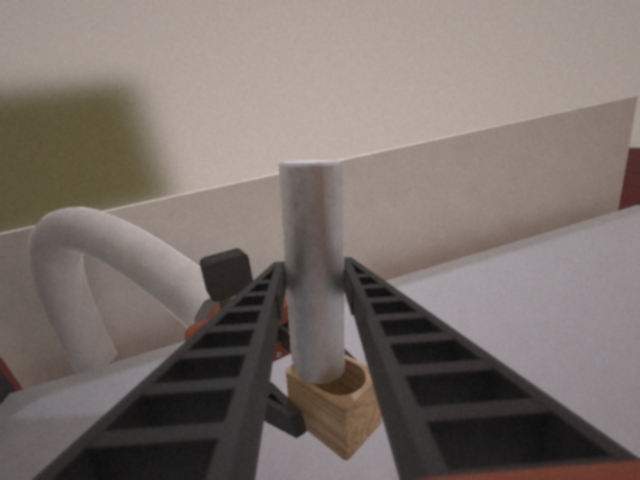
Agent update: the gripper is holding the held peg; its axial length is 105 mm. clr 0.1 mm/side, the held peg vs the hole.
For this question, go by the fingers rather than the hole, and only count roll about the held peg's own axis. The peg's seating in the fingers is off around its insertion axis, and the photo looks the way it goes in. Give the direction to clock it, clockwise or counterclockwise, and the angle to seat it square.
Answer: clockwise, 16°
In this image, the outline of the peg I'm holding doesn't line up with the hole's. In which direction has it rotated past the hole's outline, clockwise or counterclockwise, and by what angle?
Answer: Clockwise, 28°.
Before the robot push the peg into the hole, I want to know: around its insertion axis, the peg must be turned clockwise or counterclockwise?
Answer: Counterclockwise
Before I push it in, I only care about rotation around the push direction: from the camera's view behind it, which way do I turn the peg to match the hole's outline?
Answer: Counterclockwise
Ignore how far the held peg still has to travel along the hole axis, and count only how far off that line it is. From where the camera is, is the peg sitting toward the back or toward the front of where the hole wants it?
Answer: back
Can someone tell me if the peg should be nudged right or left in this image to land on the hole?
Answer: It should be nudged right.
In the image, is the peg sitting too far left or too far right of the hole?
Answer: Left
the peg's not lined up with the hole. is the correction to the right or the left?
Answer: to the right
